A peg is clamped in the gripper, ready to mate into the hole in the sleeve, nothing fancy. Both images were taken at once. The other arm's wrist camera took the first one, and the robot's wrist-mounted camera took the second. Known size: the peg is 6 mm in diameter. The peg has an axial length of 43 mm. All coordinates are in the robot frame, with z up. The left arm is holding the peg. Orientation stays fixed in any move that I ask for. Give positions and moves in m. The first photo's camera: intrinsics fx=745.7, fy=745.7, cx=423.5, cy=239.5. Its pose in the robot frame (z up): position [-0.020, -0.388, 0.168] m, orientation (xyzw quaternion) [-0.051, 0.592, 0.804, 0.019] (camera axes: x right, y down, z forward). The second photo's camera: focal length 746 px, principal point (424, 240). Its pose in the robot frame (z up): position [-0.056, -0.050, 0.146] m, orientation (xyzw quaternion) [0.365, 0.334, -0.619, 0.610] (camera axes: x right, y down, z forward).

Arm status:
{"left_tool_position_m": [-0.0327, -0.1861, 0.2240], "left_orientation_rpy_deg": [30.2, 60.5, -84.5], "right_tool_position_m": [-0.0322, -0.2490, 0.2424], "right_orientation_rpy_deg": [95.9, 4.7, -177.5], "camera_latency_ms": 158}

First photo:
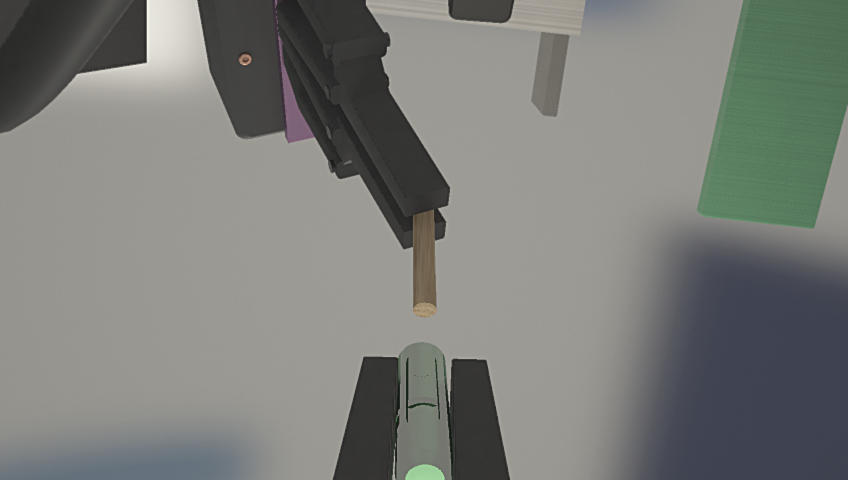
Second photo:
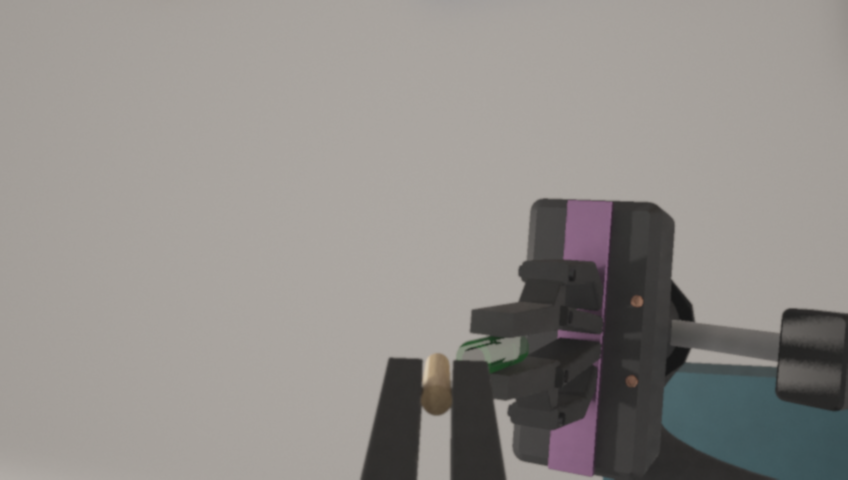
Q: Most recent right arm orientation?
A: [95.9, 4.7, -177.5]
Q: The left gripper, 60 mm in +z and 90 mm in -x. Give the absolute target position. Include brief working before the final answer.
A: Now at [-0.0327, -0.1861, 0.2240]
Move by [-0.0900, 0.0000, 0.0600]
x: -0.0327 - 0.0900 = -0.1227
y: -0.1861 + 0.0000 = -0.1861
z: 0.2240 + 0.0600 = 0.2840
Final answer: [-0.1227, -0.1861, 0.2840]
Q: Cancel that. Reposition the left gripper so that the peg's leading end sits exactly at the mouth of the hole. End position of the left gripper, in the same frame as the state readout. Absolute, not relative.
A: [-0.0314, -0.2106, 0.2265]
